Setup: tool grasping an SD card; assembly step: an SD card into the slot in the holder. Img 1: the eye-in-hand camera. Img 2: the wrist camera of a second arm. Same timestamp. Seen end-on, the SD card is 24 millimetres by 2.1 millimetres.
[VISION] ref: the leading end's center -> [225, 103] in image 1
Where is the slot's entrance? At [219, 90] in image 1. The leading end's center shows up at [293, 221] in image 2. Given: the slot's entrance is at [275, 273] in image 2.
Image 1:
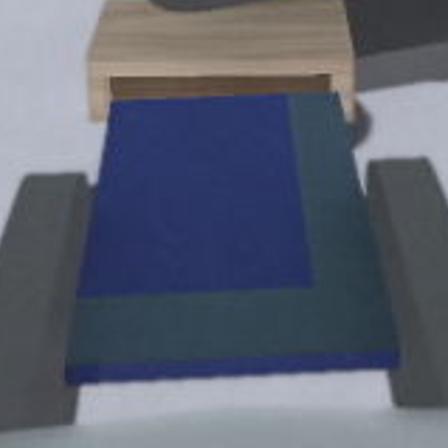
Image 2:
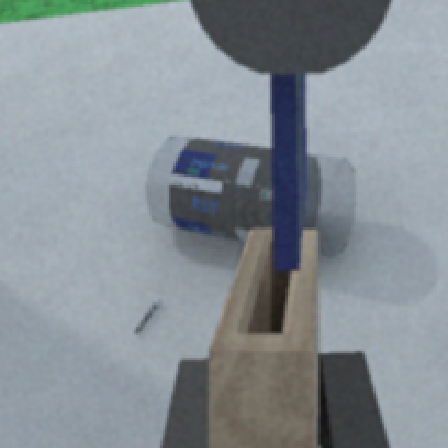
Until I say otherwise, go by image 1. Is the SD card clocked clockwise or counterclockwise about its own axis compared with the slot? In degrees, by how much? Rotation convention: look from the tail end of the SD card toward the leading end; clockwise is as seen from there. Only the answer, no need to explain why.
0 deg
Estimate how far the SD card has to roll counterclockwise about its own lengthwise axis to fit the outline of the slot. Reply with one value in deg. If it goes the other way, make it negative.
0
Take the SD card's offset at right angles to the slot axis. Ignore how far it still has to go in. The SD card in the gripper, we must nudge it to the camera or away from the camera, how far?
Away from the camera, 2 mm.
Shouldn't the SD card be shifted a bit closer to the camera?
No
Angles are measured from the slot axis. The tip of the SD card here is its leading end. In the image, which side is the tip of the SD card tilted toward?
Left
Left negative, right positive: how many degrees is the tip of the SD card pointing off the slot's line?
-3°
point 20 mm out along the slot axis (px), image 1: [211, 217]
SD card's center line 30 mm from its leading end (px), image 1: [232, 344]
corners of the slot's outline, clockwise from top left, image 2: [270, 234], [295, 234], [282, 330], [245, 330]
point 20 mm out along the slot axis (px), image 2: [273, 68]
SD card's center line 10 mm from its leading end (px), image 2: [291, 118]
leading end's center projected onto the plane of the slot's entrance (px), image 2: [293, 277]
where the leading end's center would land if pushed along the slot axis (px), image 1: [227, 75]
